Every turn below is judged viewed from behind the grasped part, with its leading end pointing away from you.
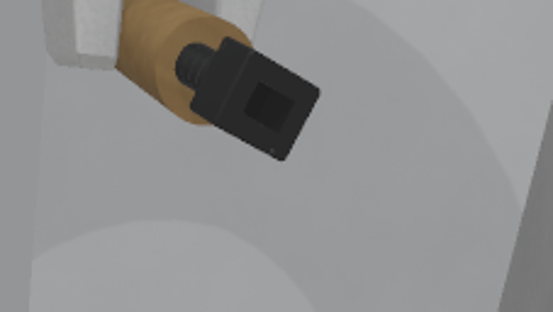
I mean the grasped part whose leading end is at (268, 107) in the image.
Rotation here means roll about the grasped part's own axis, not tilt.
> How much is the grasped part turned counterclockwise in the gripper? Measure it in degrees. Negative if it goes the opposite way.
20
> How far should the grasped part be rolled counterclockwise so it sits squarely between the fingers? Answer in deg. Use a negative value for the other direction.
-20
